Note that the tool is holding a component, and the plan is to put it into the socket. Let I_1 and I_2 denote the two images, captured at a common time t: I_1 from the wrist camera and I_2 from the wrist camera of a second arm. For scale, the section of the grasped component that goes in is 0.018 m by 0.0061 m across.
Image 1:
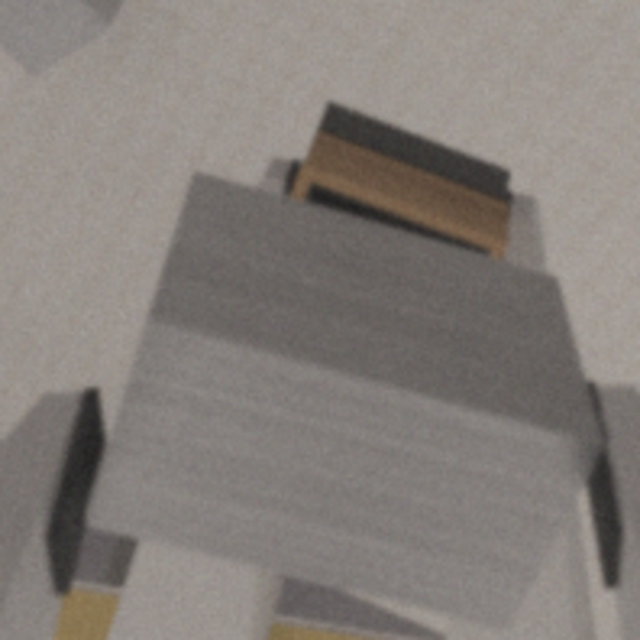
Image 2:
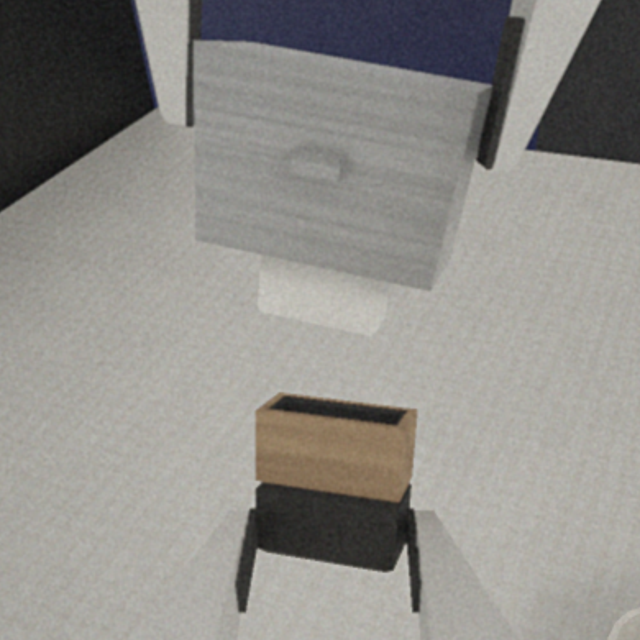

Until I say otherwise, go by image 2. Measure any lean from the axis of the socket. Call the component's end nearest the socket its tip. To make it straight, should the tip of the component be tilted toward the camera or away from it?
The tip should be tilted 9° toward the camera.
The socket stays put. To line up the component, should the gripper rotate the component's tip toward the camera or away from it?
Rotate the tip 9° toward the camera.
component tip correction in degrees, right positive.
5
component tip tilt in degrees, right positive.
-5
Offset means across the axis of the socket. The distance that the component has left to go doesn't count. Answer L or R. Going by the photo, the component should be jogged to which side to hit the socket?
R
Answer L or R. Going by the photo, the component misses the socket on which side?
L
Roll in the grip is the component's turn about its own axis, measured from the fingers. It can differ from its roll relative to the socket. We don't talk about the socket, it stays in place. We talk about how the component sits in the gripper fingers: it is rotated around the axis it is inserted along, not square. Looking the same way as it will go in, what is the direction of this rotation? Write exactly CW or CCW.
CW
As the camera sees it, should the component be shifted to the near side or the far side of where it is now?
the near side
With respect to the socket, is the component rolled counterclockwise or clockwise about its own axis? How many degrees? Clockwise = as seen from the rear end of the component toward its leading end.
counterclockwise, 1°
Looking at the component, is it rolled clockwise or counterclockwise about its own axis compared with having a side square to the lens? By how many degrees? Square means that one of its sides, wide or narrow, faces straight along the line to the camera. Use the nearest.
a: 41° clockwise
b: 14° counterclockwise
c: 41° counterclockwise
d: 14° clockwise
d
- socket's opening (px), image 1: [388, 248]
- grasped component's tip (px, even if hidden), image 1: [348, 251]
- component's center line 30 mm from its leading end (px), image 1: [341, 453]
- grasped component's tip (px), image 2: [320, 318]
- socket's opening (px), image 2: [338, 409]
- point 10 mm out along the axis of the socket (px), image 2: [340, 344]
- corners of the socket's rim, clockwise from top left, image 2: [272, 408], [286, 396], [403, 411], [394, 424]
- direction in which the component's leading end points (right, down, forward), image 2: [-0.15, 0.85, 0.50]
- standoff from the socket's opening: 13 mm
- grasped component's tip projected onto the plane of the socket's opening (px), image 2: [318, 400]
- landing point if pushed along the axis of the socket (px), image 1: [361, 203]
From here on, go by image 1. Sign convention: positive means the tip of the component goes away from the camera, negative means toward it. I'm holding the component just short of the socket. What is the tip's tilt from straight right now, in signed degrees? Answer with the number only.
-8
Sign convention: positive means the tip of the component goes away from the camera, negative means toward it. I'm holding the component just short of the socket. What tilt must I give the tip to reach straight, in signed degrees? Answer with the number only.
8
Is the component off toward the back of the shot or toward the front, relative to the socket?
Toward the front
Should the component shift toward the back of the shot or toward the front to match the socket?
Toward the back
